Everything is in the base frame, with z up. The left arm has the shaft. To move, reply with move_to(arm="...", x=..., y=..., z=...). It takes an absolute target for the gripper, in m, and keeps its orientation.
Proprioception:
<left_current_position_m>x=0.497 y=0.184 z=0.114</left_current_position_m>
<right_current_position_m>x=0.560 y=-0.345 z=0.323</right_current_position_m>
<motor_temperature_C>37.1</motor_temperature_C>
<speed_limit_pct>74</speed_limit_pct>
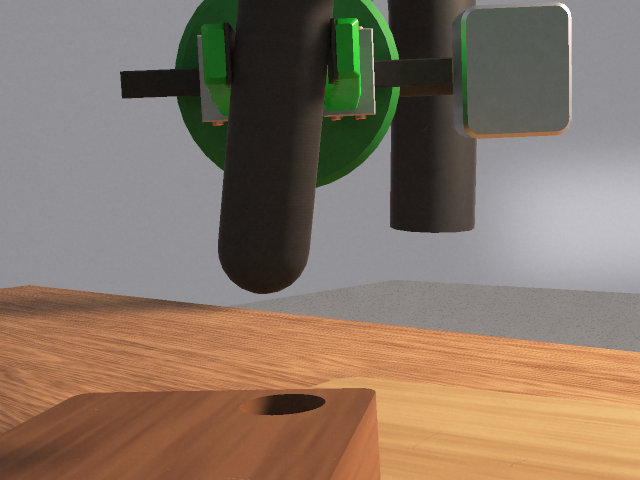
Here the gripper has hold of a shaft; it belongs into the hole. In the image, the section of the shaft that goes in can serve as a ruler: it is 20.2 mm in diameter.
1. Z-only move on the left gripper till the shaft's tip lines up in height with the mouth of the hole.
move_to(arm="left", x=0.497, y=0.184, z=0.084)
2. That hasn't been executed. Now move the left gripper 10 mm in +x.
move_to(arm="left", x=0.507, y=0.184, z=0.114)
